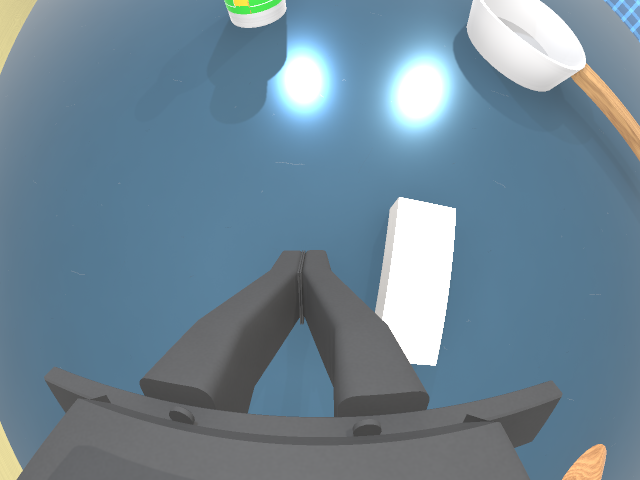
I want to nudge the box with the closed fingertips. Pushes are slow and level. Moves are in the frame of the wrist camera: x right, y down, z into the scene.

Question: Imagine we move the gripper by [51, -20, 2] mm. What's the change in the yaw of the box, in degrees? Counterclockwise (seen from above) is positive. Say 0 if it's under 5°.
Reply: -24

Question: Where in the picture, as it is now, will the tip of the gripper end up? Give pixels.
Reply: [406, 232]

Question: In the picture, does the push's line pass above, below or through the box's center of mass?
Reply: Above it
